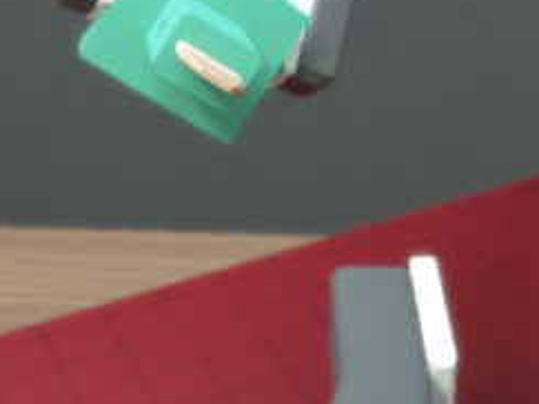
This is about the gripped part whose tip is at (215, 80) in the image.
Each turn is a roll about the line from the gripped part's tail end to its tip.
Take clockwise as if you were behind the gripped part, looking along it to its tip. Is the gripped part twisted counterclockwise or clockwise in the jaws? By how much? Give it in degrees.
counterclockwise, 10°
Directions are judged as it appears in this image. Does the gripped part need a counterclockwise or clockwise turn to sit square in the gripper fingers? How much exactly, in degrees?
counterclockwise, 10°
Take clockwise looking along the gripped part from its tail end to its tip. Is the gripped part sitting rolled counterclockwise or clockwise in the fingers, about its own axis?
counterclockwise
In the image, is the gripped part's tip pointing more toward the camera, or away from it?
toward
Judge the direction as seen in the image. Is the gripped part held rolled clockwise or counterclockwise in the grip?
clockwise
